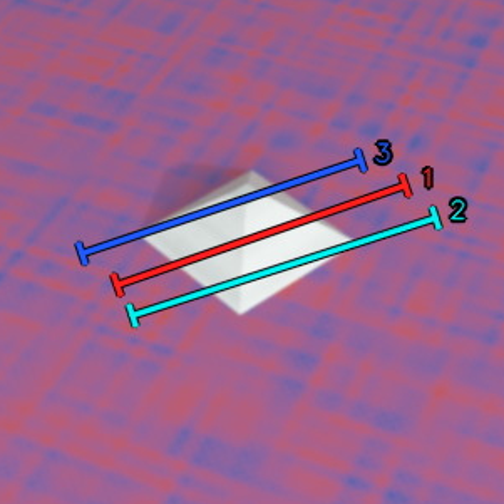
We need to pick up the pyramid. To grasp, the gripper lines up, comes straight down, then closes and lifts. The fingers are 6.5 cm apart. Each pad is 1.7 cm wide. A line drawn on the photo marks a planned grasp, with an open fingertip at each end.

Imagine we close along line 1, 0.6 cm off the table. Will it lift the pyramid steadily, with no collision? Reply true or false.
false
